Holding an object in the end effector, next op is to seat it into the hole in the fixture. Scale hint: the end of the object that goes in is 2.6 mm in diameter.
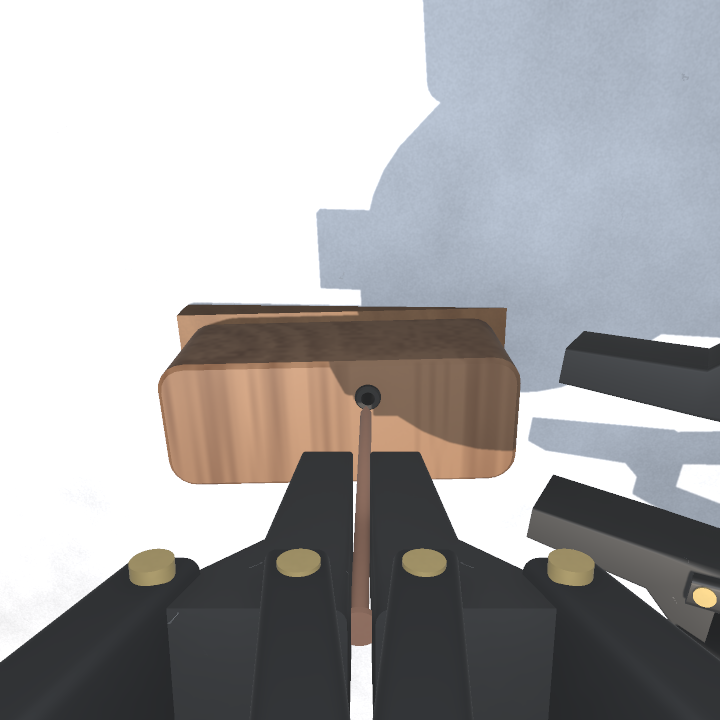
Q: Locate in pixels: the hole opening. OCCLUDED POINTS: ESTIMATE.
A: [367, 399]
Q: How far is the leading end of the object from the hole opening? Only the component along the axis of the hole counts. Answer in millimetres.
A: 6.4 mm
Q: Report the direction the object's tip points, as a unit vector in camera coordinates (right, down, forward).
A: [0.02, -0.35, 0.94]
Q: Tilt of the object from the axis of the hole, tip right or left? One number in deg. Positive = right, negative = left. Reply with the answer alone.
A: 1
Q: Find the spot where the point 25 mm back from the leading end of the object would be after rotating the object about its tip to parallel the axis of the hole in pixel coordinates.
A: [367, 460]
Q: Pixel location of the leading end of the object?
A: [366, 406]
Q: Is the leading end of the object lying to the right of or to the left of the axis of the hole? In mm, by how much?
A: 0.5 mm left
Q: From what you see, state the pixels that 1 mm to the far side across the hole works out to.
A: 3.6
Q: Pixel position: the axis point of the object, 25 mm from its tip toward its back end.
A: [364, 459]
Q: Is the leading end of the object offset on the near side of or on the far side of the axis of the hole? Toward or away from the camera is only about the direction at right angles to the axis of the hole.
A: near side
